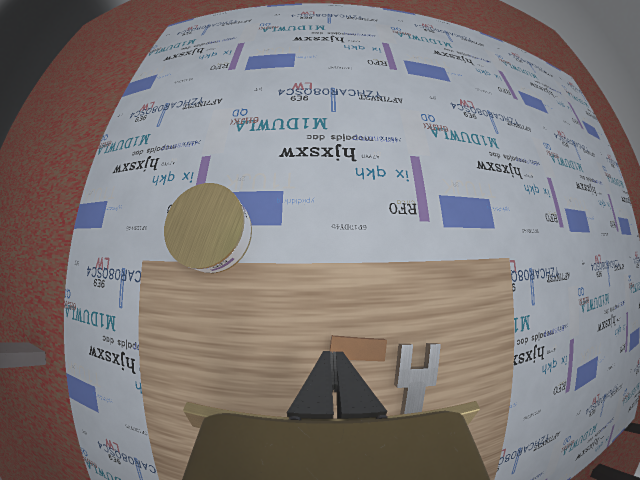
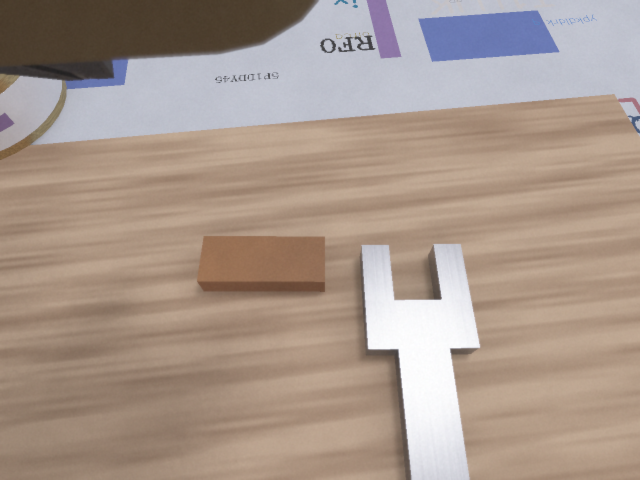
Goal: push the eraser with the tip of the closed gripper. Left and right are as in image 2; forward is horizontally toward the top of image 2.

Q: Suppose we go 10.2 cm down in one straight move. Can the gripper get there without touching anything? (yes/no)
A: no
